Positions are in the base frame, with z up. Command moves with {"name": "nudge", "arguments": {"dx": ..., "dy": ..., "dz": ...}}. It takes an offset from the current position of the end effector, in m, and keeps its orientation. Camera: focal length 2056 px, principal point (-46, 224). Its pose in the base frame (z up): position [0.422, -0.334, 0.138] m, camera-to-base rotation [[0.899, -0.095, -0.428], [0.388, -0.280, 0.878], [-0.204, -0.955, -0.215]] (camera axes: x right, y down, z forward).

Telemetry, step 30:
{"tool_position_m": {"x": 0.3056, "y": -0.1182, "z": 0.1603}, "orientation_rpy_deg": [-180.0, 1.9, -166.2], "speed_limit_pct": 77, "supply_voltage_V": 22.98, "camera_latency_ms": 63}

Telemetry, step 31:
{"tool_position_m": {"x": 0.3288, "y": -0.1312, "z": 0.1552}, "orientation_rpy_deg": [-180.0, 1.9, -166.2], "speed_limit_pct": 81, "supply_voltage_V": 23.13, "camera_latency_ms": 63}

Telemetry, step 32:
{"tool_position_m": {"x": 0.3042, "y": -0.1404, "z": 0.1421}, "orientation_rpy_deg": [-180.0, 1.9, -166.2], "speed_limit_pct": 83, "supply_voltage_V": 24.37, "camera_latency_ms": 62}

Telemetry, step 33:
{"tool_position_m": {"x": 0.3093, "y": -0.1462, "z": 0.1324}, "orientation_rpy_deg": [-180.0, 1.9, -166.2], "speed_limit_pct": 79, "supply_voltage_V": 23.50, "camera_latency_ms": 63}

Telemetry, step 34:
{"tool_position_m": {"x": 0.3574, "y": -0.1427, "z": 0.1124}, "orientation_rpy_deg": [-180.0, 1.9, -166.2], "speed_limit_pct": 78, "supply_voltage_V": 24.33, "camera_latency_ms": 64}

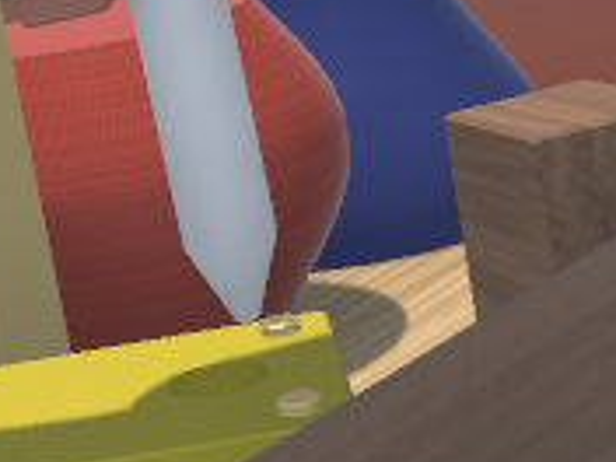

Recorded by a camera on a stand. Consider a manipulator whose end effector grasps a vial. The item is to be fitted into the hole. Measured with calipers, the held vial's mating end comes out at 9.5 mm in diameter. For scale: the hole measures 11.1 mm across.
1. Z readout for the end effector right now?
0.1124
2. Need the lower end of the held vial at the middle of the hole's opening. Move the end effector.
{"name": "nudge", "arguments": {"dx": -0.0056, "dy": 0.0036, "dz": -0.0075}}
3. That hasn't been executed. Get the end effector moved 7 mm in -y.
{"name": "nudge", "arguments": {"dx": 0.0000, "dy": -0.0070, "dz": 0.0000}}
